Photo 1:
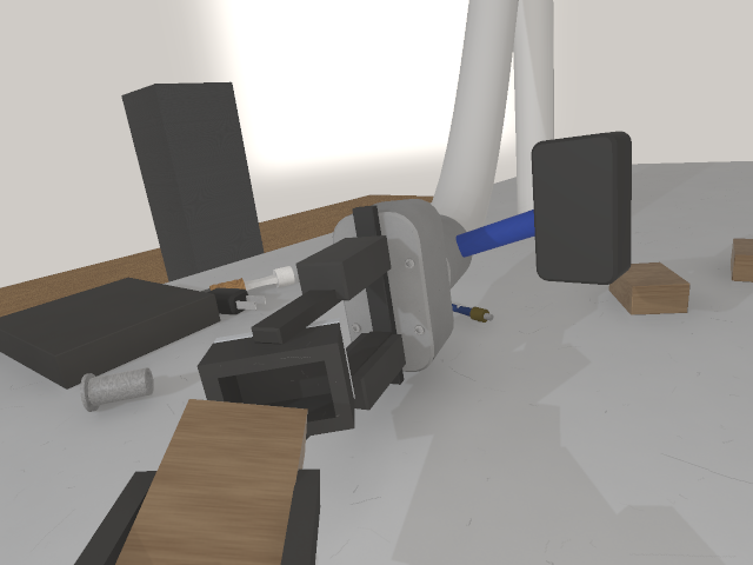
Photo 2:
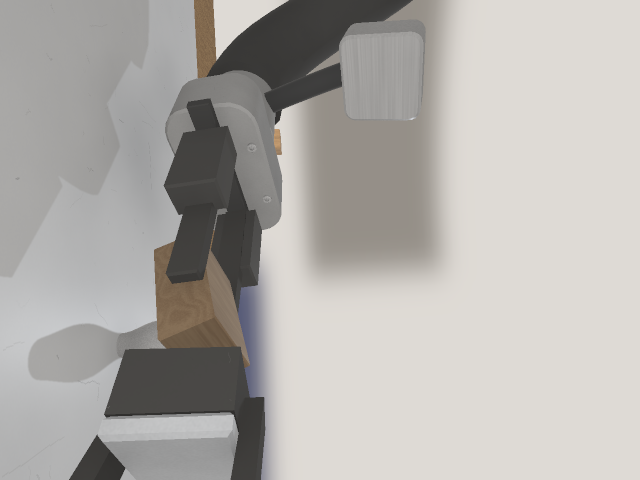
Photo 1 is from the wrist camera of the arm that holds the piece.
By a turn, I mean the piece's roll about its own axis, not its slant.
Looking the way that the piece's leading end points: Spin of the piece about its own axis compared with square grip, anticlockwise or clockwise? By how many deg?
Clockwise, 5°

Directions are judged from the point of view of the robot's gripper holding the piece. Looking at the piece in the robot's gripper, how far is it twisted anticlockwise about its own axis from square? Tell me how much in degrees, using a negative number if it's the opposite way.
-5

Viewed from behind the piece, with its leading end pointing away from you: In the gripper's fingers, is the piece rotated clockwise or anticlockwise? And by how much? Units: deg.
Clockwise, 5°

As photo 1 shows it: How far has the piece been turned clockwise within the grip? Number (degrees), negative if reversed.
5
